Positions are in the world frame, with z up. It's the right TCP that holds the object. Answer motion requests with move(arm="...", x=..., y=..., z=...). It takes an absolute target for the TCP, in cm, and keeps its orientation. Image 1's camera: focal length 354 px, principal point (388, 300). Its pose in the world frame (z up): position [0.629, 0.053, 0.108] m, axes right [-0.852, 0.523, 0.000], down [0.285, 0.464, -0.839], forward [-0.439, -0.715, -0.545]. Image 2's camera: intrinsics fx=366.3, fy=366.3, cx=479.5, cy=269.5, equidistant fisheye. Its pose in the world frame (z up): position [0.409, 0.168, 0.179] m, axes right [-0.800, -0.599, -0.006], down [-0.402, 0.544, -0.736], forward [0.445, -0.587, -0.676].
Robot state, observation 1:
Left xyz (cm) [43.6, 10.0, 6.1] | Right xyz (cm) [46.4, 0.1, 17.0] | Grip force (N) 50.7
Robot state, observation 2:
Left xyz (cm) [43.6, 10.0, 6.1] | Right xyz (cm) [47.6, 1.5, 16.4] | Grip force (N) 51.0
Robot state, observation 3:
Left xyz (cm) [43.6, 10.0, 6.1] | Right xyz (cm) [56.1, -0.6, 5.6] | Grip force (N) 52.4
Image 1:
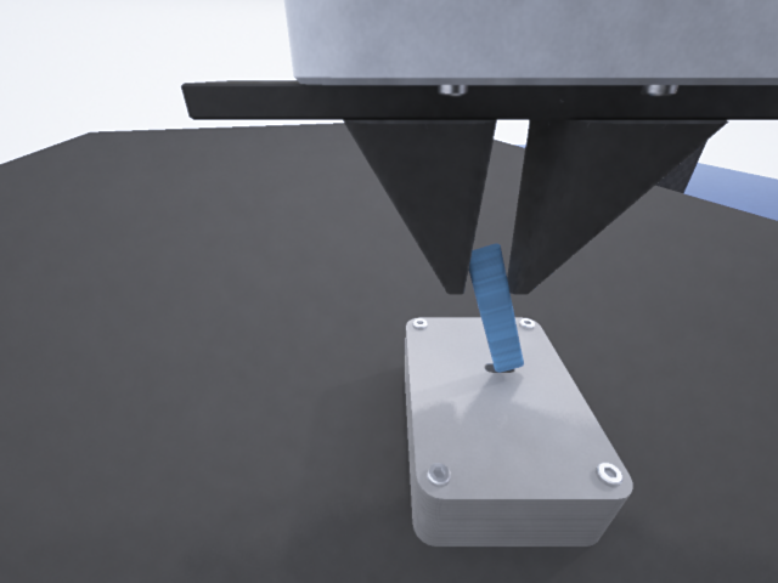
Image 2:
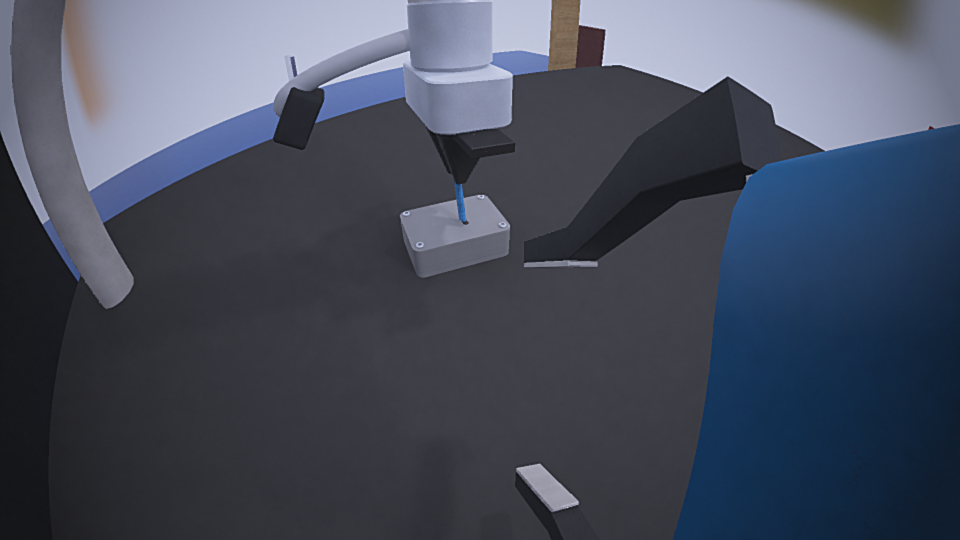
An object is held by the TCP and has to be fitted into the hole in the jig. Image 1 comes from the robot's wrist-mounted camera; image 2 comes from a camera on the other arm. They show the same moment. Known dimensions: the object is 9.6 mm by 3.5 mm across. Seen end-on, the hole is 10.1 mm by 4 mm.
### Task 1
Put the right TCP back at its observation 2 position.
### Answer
move(arm="right", x=47.6, y=1.5, z=16.4)

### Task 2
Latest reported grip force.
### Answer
52.4 N

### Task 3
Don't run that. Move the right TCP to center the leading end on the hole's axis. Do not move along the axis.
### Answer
move(arm="right", x=56.2, y=-0.9, z=5.6)
